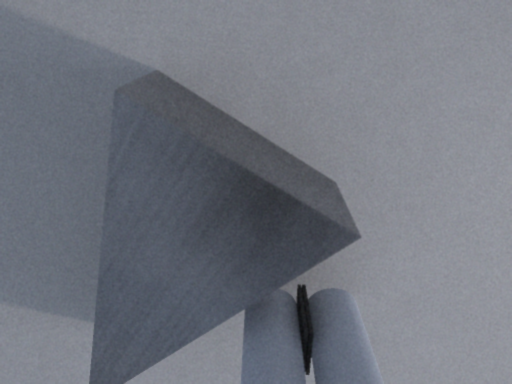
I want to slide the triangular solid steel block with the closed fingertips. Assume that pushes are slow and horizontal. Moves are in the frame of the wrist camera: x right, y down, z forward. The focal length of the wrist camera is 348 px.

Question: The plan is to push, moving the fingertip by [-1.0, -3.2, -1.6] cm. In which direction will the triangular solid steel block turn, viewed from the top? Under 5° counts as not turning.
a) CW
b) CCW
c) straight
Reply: b
